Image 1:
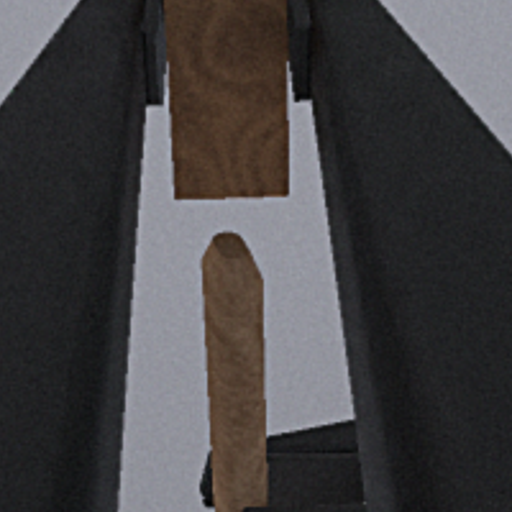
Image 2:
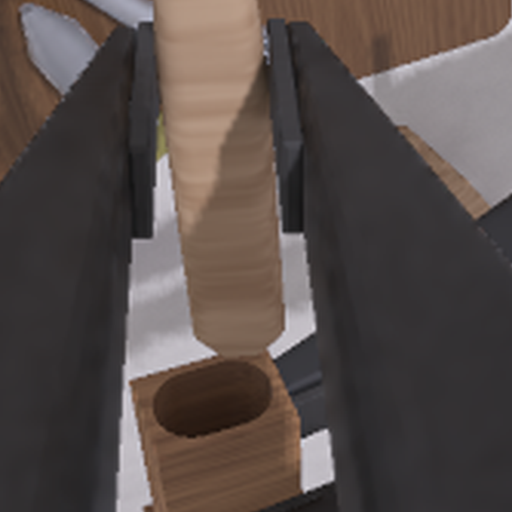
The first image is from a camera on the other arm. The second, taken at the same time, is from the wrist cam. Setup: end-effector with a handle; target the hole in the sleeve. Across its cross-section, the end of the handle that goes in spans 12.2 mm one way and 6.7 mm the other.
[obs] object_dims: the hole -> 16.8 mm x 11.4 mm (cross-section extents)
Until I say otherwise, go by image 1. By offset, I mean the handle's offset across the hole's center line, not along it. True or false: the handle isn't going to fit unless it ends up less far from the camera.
False
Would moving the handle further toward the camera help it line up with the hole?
No
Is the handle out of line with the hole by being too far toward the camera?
Yes
